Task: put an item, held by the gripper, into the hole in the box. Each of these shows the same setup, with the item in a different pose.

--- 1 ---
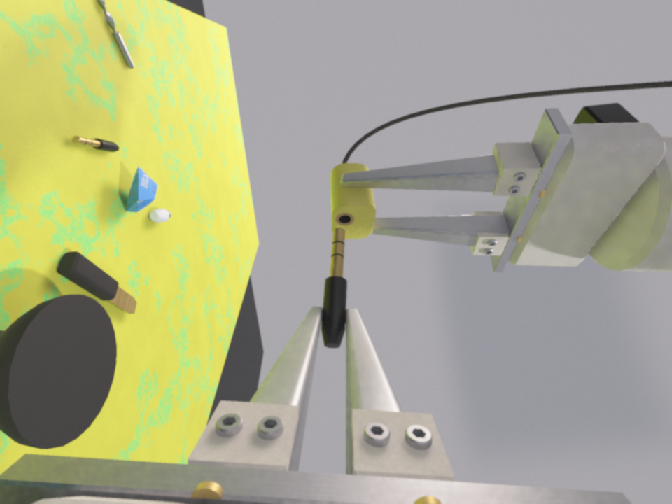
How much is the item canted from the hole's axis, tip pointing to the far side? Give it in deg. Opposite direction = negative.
-5

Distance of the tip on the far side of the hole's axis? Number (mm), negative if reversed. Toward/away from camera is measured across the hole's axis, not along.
-4.2

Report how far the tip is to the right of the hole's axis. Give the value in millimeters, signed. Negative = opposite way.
-3.4

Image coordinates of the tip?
(339, 229)

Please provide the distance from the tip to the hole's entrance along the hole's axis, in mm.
11.1

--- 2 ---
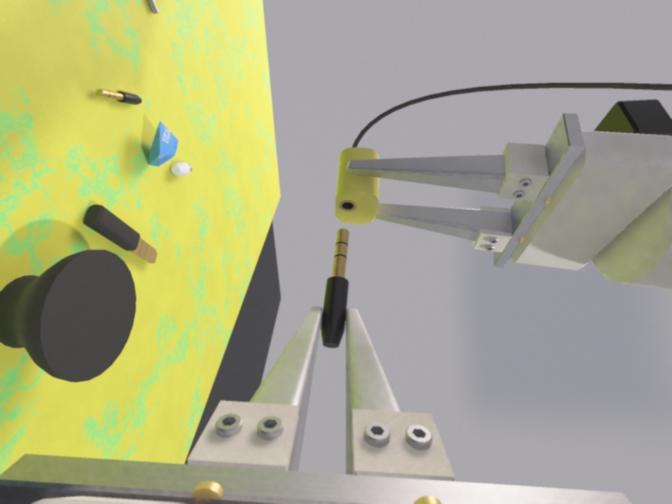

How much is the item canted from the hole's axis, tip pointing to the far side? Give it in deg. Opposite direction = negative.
+3

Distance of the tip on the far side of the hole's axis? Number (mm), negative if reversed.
-3.6

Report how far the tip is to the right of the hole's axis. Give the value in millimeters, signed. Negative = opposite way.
-1.4

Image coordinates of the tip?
(343, 230)

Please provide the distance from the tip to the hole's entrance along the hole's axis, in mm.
19.3

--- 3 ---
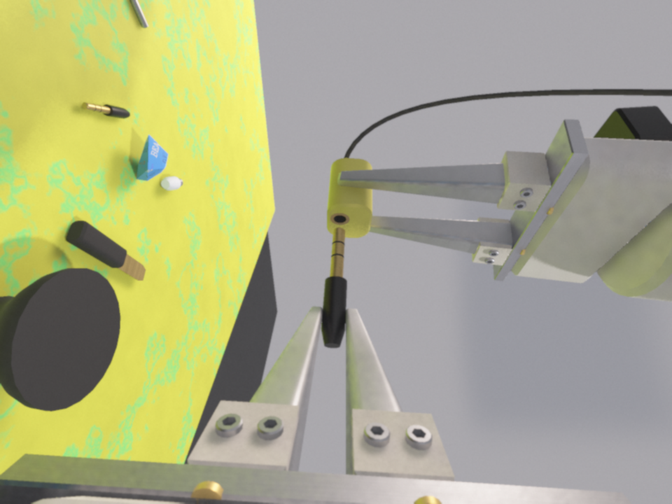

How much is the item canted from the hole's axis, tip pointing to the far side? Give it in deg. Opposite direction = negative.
0

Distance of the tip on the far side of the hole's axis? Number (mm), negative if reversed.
0.0

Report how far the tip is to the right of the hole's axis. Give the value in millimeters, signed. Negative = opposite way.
0.0

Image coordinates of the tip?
(339, 229)

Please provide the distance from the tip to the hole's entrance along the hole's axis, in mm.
7.0

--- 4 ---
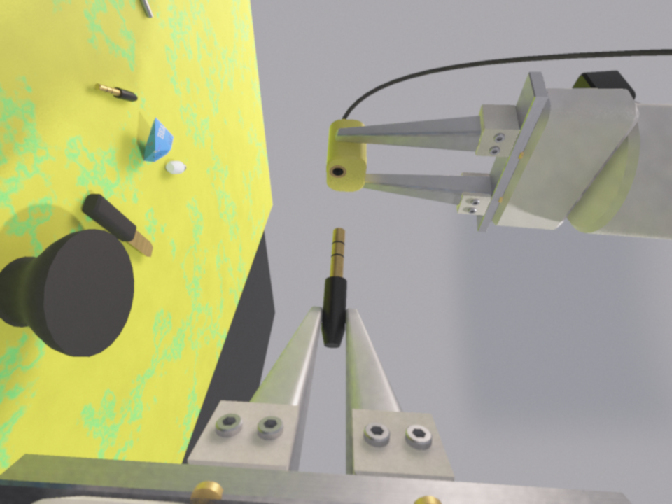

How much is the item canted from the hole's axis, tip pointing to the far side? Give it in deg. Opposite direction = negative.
0

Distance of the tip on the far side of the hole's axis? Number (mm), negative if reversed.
-2.5

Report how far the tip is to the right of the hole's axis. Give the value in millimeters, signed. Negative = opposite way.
+2.1

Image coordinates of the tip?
(339, 229)

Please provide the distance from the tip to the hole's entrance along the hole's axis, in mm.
44.6

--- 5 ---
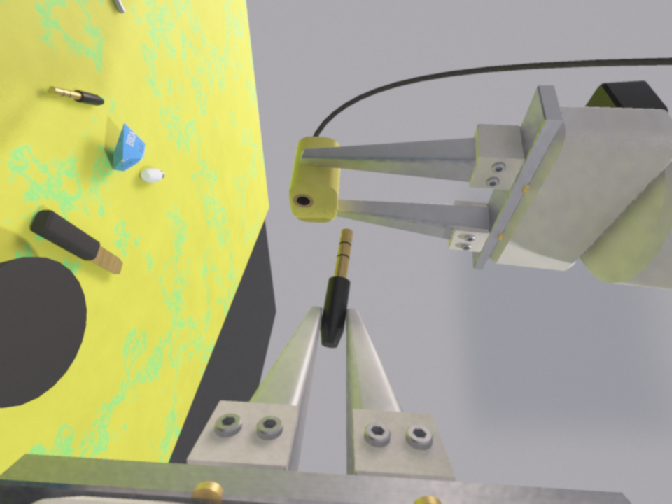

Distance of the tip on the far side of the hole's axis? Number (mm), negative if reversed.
+13.1

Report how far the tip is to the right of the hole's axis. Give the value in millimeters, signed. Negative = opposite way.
+23.5

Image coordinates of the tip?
(347, 230)

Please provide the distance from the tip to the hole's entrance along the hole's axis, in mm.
6.0

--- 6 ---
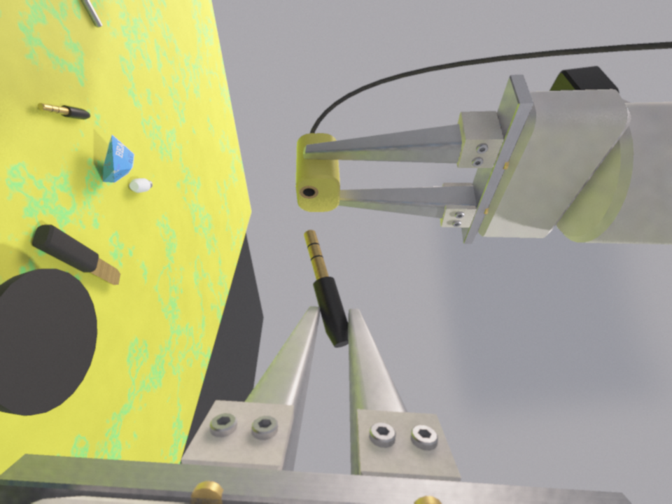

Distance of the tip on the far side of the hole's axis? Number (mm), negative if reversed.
+5.0

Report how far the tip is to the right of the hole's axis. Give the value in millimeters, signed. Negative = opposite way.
+0.1

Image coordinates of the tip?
(309, 232)

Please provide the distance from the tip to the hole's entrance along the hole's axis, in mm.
22.9

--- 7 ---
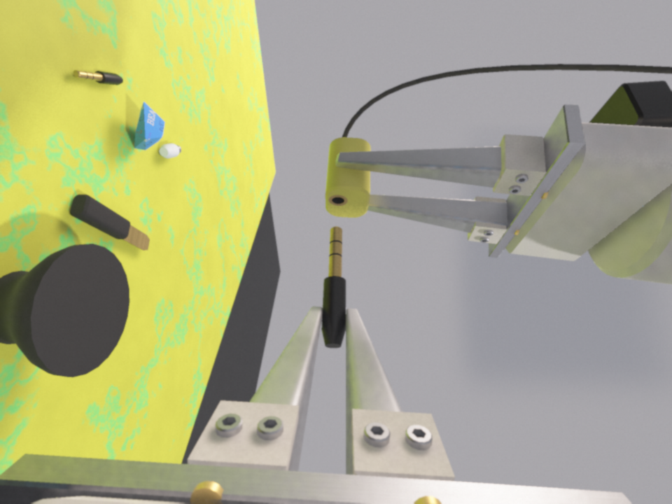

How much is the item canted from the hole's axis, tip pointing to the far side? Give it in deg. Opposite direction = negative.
+6

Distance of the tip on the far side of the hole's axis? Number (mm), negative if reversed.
0.0

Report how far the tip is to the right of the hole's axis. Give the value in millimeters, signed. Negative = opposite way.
0.0

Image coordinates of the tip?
(336, 228)

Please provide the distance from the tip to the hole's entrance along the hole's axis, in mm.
17.4
